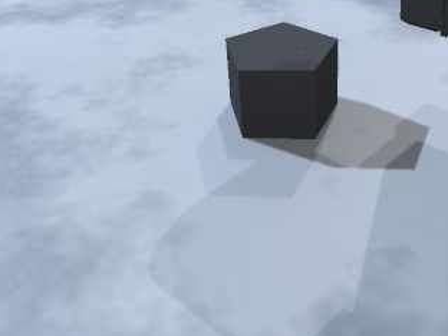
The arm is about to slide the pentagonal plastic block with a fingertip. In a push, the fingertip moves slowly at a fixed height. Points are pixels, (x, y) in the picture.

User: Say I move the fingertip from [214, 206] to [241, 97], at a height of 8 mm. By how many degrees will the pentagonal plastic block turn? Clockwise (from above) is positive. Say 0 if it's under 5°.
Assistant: 37
